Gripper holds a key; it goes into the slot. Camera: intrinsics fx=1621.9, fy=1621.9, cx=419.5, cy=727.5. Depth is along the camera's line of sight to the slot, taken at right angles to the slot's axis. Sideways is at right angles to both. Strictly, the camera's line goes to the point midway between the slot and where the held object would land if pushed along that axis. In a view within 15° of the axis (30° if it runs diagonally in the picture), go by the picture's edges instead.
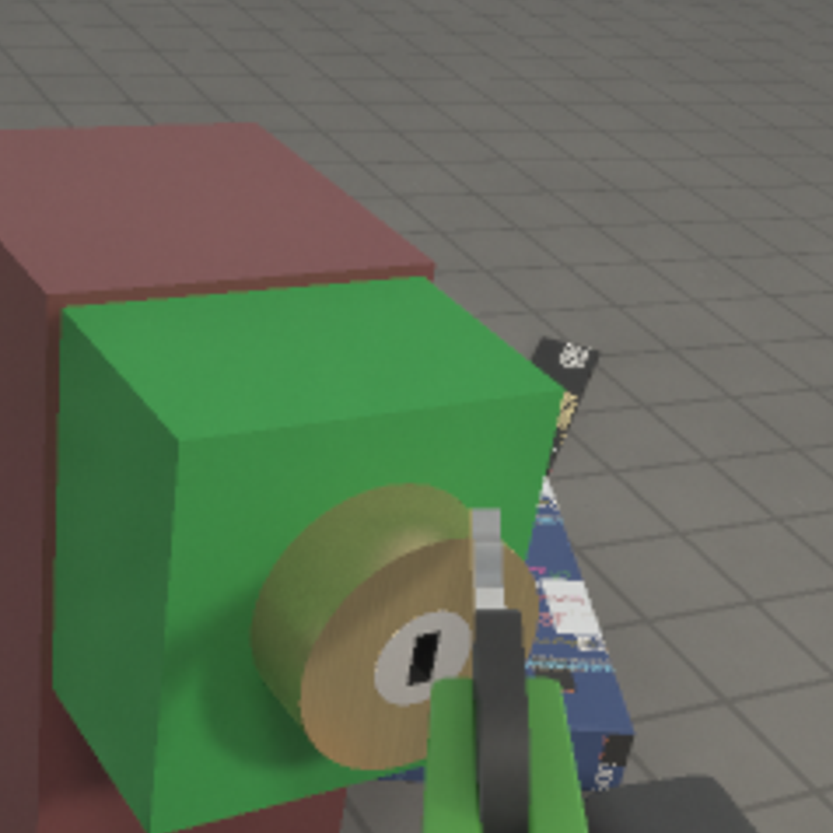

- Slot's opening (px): [423, 658]
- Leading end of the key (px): [484, 516]
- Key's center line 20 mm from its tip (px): [490, 638]
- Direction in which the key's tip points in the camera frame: [0.00, -0.67, 0.74]
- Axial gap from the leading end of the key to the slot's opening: 2.1 mm
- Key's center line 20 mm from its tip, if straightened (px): [597, 621]
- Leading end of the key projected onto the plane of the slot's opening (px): [473, 506]

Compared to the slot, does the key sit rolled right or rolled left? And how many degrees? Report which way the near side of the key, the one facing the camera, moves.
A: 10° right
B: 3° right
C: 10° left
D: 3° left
C

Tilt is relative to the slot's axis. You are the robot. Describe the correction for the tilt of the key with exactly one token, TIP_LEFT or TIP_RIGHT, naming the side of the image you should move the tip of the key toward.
TIP_LEFT

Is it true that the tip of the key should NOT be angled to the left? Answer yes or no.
no

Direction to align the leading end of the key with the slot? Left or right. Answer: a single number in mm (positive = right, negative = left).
-15.2

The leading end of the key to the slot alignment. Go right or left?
Left

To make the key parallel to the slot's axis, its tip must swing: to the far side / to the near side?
Near side

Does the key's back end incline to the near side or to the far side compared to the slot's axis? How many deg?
19° to the near side

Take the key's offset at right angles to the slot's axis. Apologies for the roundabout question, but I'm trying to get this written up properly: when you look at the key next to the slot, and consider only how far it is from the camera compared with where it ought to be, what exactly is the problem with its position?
It's too close to the camera
